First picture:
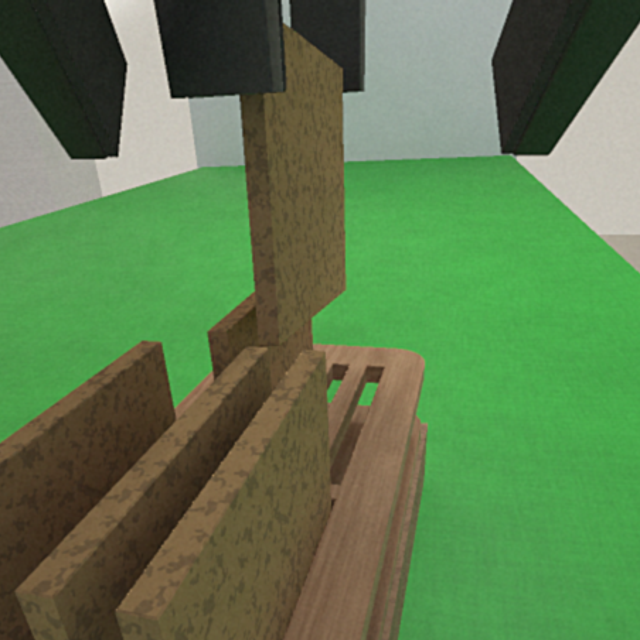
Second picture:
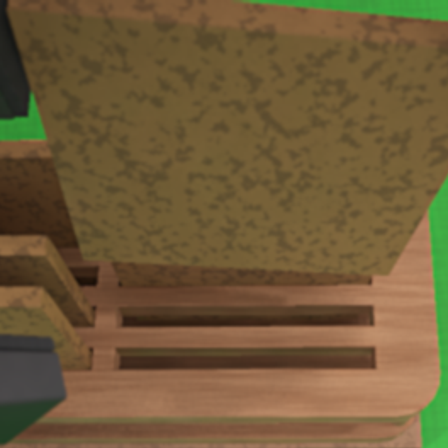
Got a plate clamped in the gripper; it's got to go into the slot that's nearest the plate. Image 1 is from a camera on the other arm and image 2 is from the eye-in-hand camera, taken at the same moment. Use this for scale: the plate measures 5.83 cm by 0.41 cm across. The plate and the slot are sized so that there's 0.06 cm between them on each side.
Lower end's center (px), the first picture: (310, 312)
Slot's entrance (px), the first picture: (315, 410)
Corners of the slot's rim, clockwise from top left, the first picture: (332, 363), (349, 364), (292, 478), (268, 475)
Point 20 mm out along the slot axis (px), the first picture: (312, 336)
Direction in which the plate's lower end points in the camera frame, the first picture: [0.05, 0.92, 0.39]
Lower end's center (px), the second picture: (239, 259)
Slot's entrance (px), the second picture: (244, 315)
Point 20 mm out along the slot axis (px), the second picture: (240, 274)
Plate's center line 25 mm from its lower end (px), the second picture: (251, 175)
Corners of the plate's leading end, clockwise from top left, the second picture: (85, 241), (386, 257), (388, 276), (83, 260)
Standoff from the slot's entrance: 25.9 mm
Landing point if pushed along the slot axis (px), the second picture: (244, 315)
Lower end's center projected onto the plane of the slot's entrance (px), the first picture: (315, 410)
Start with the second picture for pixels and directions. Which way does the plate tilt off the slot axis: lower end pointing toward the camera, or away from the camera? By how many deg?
1° toward
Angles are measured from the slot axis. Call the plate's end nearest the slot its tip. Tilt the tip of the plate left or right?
Right
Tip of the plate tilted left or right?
Left
